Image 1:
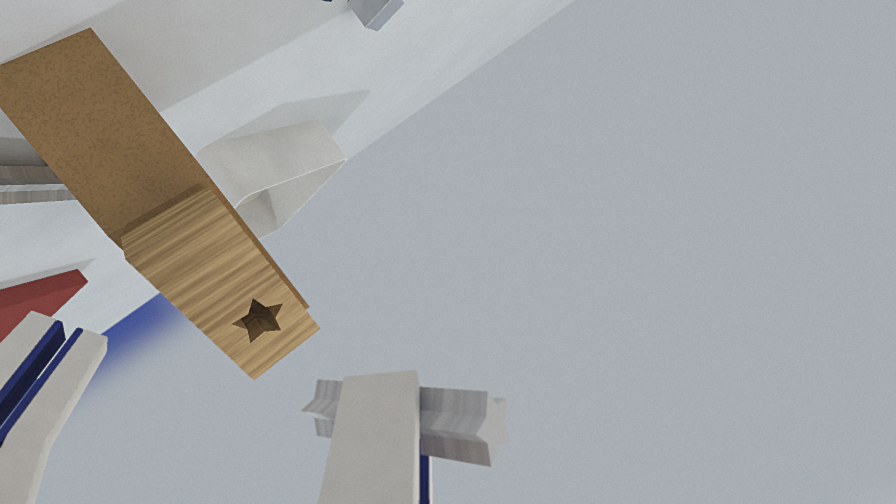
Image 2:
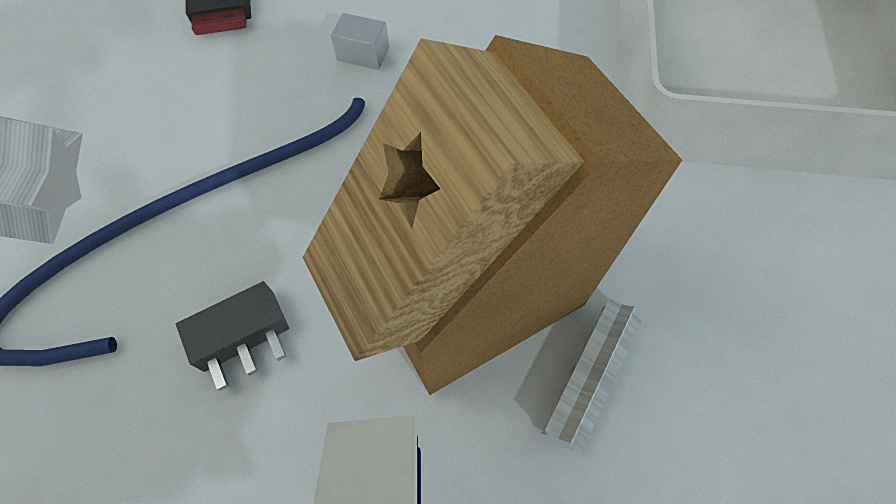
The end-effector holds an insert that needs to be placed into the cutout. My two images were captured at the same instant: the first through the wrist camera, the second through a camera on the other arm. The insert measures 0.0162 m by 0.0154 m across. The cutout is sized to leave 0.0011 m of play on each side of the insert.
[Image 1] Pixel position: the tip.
[323, 405]

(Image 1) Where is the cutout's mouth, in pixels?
[260, 320]

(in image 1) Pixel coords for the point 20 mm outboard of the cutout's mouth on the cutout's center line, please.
[276, 345]

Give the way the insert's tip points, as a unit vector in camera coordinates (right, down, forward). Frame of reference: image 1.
[-0.82, 0.11, 0.56]

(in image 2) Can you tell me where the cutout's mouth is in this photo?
[405, 178]

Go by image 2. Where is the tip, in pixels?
[61, 182]

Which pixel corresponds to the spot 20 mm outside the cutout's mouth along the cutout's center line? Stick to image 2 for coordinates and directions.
[321, 182]

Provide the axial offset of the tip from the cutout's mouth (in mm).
58.8 mm

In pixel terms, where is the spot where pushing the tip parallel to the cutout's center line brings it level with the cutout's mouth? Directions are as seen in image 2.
[401, 171]

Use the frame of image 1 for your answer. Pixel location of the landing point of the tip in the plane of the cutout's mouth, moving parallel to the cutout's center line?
[264, 316]

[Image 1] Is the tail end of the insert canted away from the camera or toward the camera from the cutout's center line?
Toward

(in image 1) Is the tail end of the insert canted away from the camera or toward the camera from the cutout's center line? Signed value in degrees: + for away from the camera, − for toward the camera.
-15.1

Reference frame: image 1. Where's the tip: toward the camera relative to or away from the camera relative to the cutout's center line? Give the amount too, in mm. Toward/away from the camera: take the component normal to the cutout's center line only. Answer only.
Toward, 0.1 mm

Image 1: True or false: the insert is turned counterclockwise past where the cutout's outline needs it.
False

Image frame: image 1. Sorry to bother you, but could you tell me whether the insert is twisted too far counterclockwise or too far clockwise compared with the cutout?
Clockwise

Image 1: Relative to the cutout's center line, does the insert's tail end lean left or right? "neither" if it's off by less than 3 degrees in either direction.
Right

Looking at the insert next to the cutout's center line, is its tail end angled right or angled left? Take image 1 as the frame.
Right

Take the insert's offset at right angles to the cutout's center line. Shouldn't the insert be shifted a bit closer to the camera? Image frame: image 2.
Yes

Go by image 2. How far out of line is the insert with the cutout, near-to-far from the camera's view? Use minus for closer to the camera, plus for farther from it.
+1.3 mm
